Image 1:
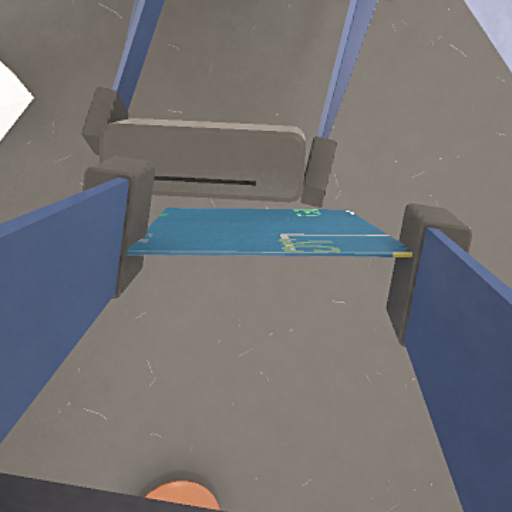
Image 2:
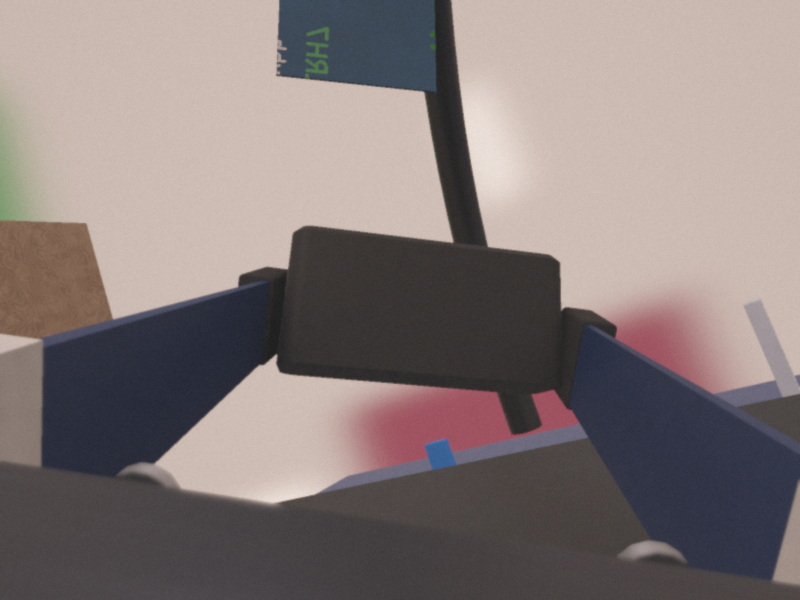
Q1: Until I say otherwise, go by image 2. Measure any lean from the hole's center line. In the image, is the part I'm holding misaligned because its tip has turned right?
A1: Yes
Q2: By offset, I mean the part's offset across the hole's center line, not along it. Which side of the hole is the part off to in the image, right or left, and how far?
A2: Left, 31 mm
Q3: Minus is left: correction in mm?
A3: 31 mm
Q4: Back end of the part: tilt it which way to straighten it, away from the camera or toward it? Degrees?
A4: Away from the camera, 5°
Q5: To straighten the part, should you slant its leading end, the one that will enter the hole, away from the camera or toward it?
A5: toward
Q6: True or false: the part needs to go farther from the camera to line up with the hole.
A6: True
